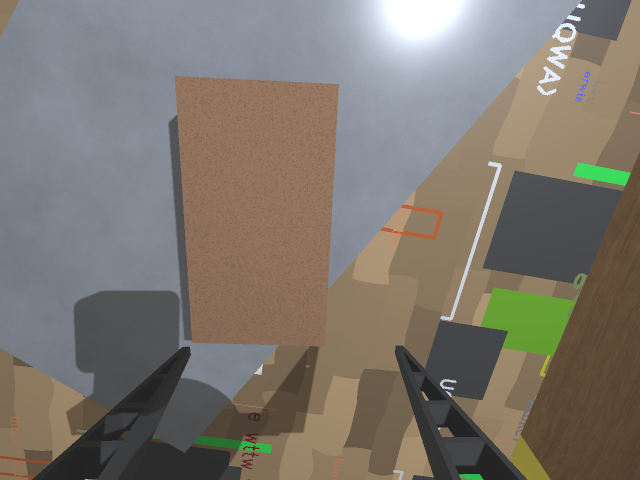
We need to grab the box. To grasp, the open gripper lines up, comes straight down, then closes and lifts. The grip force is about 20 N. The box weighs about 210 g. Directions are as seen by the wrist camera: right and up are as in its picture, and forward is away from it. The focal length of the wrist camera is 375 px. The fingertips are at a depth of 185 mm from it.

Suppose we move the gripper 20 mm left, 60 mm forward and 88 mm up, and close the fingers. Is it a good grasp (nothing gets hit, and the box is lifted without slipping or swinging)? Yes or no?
Yes

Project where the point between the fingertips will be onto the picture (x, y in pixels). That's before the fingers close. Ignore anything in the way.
(269, 188)
